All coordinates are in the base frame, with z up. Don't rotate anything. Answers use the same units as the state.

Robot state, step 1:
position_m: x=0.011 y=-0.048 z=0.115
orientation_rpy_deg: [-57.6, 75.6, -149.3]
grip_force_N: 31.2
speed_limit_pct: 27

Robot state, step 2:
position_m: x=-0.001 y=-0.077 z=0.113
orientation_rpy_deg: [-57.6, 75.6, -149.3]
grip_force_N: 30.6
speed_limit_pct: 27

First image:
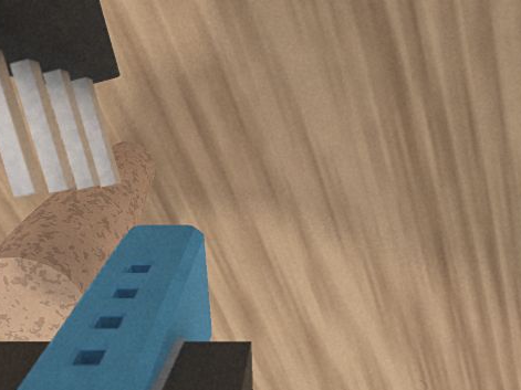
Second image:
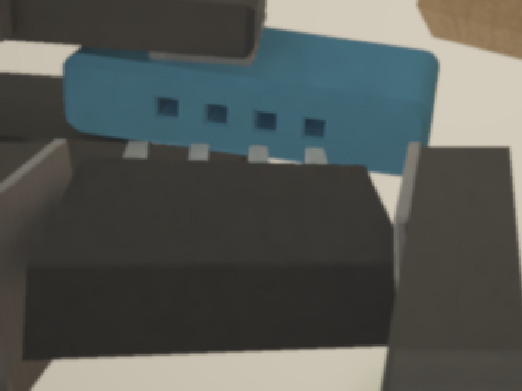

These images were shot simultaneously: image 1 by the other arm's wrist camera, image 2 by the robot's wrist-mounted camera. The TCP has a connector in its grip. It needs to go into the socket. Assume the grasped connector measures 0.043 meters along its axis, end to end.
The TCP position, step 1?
x=0.011 y=-0.048 z=0.115
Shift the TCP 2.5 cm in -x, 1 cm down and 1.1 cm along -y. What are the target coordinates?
x=-0.026 y=-0.088 z=0.103
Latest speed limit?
27%
